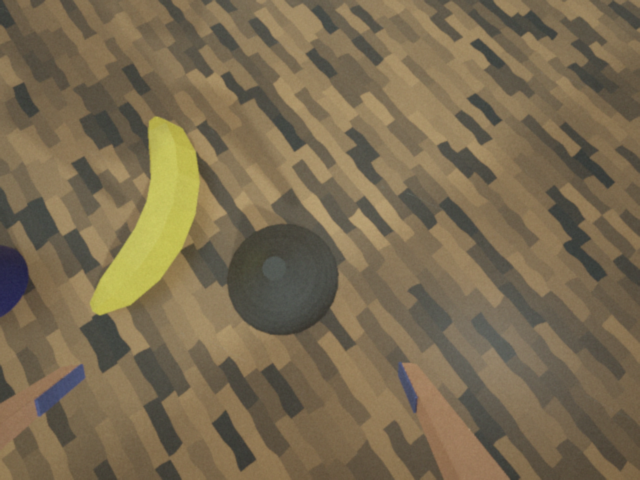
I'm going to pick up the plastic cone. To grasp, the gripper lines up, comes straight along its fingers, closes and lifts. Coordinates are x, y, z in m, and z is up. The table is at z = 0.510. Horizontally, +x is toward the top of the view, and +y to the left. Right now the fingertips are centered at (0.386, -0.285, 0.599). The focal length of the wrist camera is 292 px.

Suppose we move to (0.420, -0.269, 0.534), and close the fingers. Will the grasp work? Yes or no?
No

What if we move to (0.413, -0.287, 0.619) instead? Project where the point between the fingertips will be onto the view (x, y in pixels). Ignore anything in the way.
(239, 287)

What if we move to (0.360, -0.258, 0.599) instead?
(156, 453)
